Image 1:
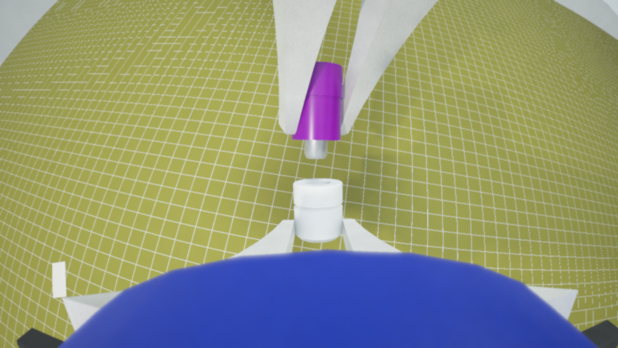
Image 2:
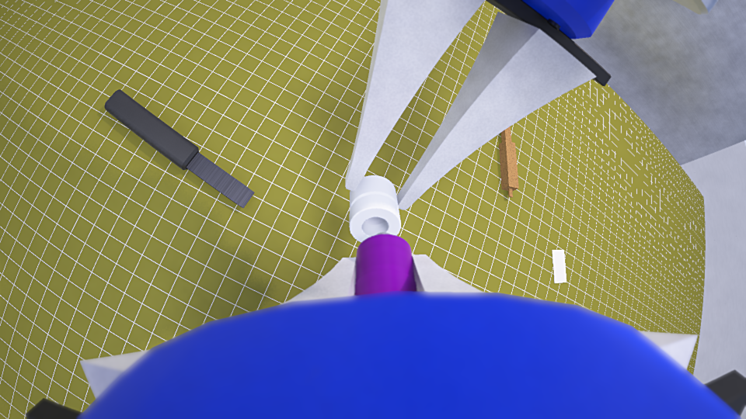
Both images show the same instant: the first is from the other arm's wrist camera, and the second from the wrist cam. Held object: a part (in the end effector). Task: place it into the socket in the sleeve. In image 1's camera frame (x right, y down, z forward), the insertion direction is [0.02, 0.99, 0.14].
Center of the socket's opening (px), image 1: (317, 182)
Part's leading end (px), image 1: (315, 158)
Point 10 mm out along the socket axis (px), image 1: (317, 158)
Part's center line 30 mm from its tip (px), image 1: (316, 84)
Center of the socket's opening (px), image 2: (375, 227)
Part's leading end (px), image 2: (383, 239)
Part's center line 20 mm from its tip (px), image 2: (385, 280)
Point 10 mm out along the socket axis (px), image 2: (376, 244)
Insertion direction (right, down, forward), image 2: [-0.05, -0.63, 0.77]
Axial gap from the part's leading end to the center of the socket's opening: 11 mm
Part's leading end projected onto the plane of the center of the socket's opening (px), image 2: (381, 221)
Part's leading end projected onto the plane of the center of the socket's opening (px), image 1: (316, 184)

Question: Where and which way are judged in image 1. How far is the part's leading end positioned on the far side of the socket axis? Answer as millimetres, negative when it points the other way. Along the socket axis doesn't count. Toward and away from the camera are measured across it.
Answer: -4

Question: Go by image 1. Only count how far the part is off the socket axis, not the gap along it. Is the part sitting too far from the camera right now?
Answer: No

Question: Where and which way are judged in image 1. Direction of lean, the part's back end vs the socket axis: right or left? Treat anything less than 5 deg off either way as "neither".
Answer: neither

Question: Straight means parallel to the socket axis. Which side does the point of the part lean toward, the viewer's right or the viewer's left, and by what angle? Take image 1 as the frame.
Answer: The viewer's left, 2°

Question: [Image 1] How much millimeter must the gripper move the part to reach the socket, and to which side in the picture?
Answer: 1 mm to the right

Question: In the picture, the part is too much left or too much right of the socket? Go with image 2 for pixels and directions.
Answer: Too much right

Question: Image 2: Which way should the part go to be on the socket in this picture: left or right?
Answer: left
